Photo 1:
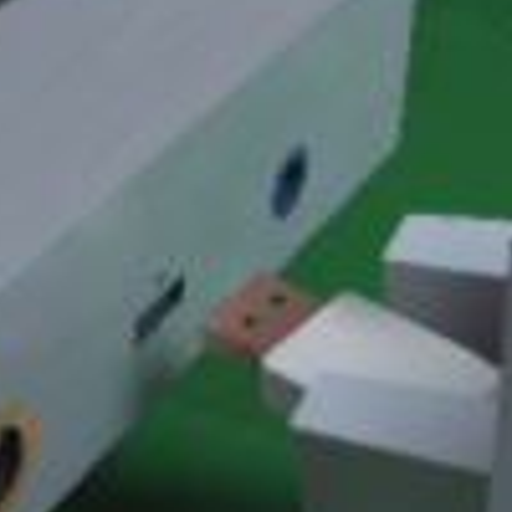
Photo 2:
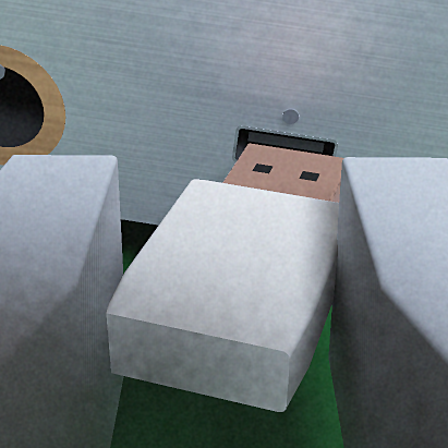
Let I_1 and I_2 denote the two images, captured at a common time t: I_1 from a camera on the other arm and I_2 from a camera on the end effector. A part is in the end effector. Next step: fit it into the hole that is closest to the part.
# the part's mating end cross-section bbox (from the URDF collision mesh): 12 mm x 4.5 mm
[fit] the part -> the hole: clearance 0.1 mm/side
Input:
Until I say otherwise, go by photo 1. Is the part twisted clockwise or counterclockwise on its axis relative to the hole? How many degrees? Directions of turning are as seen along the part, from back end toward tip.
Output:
counterclockwise, 6°

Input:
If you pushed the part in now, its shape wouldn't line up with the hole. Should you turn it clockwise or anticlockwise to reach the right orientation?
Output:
Turn it clockwise.

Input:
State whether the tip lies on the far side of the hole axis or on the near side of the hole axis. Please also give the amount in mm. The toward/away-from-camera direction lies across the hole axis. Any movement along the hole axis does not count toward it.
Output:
near side, 1.1 mm

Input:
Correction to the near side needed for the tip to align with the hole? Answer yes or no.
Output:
no

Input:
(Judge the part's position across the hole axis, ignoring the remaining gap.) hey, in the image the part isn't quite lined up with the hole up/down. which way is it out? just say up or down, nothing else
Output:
up

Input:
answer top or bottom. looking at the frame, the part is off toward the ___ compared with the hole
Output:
top

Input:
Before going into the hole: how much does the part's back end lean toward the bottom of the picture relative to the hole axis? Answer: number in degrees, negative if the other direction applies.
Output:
+6

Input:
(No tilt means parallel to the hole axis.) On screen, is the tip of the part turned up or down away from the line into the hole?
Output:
up

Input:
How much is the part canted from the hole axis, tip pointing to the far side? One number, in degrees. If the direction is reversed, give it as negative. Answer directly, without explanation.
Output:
+10

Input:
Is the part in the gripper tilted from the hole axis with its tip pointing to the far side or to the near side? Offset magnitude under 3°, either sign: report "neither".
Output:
far side
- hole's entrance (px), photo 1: [159, 311]
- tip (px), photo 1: [229, 306]
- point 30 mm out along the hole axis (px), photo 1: [369, 389]
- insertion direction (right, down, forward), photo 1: [-0.87, -0.34, 0.36]
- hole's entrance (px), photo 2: [284, 151]
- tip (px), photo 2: [297, 167]
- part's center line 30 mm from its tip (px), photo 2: [216, 318]
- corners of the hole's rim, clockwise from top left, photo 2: [239, 127], [335, 142], [328, 174], [234, 159]
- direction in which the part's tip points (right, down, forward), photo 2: [0.31, -0.52, 0.80]
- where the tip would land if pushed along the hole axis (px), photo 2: [300, 128]
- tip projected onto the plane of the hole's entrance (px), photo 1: [165, 283]

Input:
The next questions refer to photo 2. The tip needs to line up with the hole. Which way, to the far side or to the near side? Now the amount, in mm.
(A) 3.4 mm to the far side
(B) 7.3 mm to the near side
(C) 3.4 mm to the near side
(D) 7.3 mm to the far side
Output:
A

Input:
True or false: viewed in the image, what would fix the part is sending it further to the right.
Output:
False

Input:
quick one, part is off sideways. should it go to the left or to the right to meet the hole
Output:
to the left
